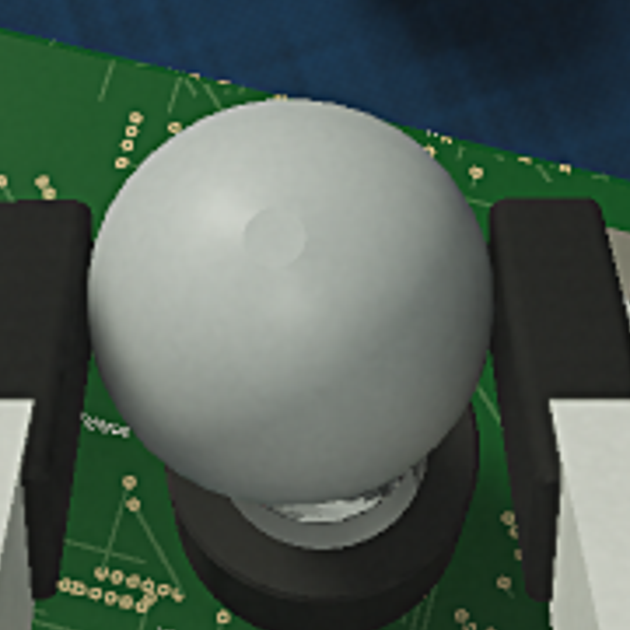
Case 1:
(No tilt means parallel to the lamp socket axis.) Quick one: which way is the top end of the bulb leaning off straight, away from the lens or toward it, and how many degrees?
Toward the lens, 2°
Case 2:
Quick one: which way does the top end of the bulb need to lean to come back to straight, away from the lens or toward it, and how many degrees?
Away from the lens, 2°
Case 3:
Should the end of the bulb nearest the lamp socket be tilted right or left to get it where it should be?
left
